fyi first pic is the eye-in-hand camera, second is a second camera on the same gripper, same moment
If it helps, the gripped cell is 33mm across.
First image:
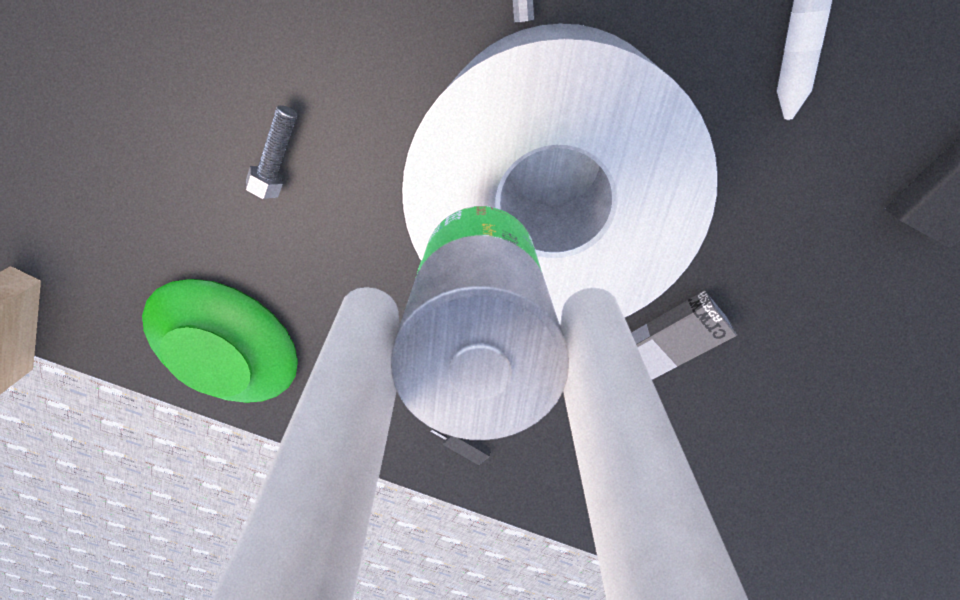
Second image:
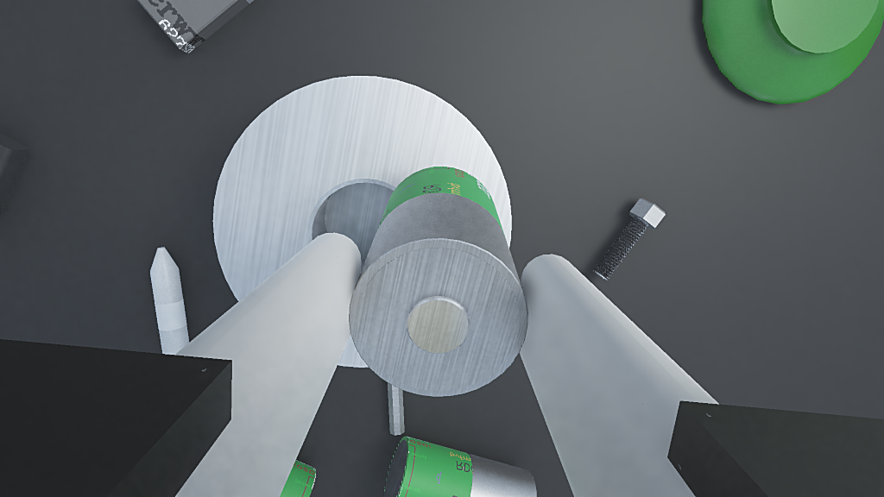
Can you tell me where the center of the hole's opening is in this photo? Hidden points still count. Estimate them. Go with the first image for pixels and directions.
(555, 205)

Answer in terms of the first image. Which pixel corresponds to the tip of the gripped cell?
(480, 260)

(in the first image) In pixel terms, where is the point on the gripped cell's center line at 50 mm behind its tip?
(480, 341)

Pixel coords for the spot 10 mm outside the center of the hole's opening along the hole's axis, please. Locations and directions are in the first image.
(555, 218)

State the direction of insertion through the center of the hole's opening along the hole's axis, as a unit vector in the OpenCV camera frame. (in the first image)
[0.11, -0.56, 0.82]

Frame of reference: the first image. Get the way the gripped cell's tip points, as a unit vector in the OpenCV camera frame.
[0.00, -0.41, 0.91]

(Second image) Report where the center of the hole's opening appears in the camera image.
(365, 236)

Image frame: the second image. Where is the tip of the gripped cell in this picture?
(441, 221)

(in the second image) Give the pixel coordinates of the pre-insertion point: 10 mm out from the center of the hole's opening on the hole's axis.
(365, 242)

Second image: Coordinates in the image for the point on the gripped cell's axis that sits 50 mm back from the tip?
(439, 296)

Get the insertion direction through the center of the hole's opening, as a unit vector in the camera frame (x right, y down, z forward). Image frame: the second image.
[-0.12, -0.20, 0.97]

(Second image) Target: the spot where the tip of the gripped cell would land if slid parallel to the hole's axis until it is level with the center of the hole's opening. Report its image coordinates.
(433, 212)

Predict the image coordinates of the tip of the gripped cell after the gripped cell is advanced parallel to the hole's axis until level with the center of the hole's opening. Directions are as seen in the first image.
(486, 230)

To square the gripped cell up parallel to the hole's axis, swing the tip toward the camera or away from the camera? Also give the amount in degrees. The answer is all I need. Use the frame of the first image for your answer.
Toward, 10°

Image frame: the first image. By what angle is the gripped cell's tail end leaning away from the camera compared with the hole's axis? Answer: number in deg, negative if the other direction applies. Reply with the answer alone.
-10

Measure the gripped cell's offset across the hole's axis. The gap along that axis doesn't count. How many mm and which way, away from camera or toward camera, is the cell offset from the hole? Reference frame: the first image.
11.0 mm away from the camera.

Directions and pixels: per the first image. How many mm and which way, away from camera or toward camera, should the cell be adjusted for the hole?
11.0 mm toward the camera.

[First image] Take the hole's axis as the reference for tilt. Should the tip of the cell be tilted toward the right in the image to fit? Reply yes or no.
yes

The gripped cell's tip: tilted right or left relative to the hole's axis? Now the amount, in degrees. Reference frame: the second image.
Right, 7°

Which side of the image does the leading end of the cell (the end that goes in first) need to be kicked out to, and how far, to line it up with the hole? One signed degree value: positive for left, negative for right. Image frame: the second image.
7°

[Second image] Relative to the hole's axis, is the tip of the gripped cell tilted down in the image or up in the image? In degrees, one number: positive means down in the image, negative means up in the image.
-9
